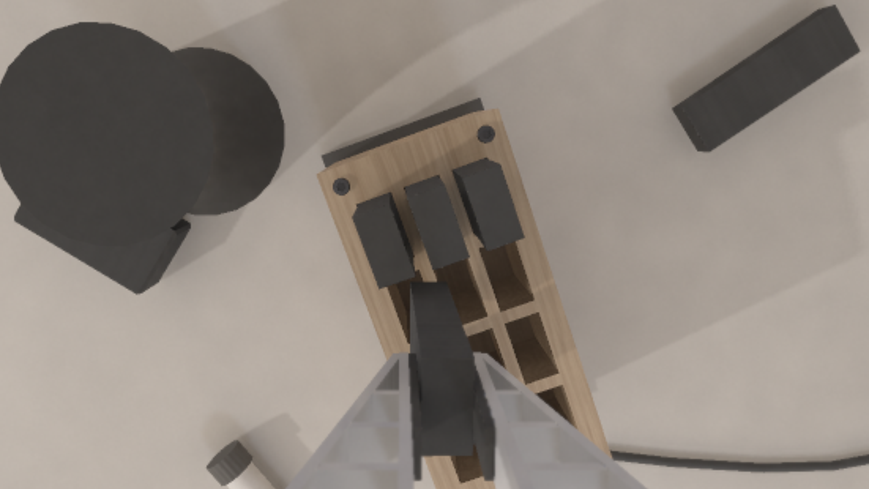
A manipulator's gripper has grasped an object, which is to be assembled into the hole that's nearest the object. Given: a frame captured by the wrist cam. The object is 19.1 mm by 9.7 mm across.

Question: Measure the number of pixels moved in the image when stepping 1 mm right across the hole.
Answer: 3.5
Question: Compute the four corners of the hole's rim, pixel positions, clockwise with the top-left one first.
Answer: [384, 281], [419, 269], [442, 332], [408, 344]
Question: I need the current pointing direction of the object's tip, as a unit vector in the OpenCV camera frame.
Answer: [-0.02, -0.19, 0.98]
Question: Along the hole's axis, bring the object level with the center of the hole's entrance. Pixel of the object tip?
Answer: [426, 304]
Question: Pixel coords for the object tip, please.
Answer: [428, 315]
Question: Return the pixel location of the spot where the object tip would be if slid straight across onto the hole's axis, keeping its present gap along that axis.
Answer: [414, 318]
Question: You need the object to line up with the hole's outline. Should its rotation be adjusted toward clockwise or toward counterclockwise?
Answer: It should be adjusted toward counterclockwise.
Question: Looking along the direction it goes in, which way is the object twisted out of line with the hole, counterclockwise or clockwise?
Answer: It's twisted 20° clockwise out of line.
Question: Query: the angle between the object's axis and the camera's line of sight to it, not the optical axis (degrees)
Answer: 16°
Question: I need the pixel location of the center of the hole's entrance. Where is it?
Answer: [413, 307]
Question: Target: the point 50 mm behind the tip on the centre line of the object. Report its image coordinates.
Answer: [442, 384]
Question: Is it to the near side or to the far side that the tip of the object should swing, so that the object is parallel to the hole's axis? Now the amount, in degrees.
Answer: 0°
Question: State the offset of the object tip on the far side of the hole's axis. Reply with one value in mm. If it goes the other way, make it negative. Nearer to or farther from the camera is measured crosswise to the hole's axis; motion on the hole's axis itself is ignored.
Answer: -0.2
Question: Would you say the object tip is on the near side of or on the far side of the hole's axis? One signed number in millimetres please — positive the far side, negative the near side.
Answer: -0.2
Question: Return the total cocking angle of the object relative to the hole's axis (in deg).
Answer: 1°
